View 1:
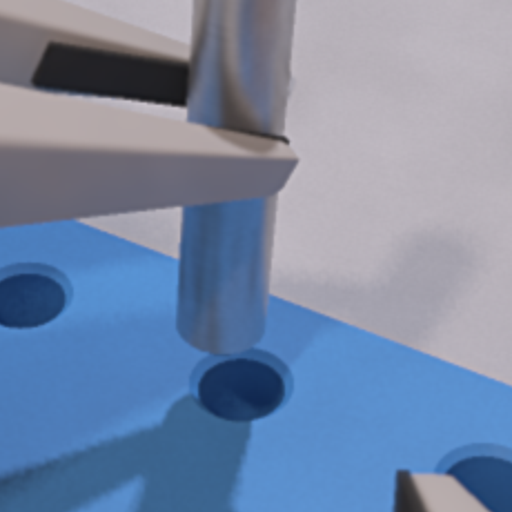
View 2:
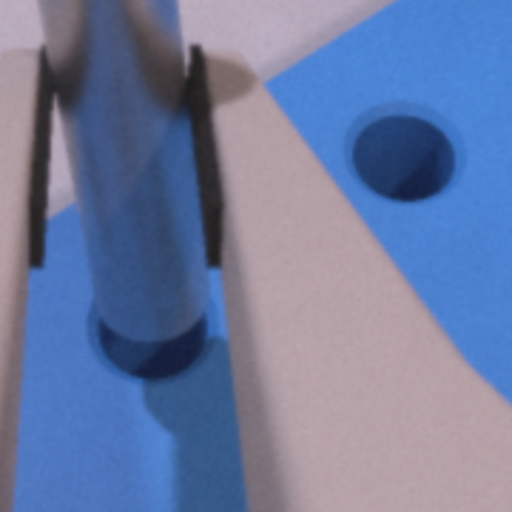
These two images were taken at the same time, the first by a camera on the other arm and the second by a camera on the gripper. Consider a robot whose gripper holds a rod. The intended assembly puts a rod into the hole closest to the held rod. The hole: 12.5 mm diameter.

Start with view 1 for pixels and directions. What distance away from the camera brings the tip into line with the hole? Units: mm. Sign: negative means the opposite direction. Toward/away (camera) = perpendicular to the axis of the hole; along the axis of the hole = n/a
2.1
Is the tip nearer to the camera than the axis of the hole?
yes
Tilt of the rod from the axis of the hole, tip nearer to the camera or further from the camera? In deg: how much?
4.2° nearer
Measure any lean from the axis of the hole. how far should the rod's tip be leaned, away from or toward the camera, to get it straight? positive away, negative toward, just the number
+4.2°
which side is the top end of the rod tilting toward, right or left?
right
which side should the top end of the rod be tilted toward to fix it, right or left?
left
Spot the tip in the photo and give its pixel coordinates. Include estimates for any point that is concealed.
[220, 331]
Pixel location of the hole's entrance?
[241, 383]
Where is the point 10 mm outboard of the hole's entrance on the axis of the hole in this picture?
[241, 332]
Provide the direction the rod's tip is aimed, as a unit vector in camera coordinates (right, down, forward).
[-0.02, 0.79, 0.61]
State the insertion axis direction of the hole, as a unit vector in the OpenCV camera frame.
[0.05, 0.75, 0.66]
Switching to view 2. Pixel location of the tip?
[153, 297]
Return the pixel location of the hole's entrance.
[152, 322]
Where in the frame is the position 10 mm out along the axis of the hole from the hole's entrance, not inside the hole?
[147, 278]
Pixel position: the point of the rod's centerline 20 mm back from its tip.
[135, 180]
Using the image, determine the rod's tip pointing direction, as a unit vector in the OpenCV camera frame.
[0.09, 0.76, 0.65]
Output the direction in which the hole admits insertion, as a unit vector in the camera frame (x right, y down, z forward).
[0.05, 0.69, 0.72]
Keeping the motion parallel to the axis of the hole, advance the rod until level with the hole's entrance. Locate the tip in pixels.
[158, 351]
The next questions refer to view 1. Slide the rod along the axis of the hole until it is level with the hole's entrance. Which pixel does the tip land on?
[221, 394]
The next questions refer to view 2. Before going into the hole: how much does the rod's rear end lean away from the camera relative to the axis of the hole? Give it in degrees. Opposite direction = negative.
5.6
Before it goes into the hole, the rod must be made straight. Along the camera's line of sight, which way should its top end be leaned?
Toward the camera
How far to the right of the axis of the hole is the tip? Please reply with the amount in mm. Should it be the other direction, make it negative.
0.4
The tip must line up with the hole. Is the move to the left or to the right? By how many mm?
0.4 mm left
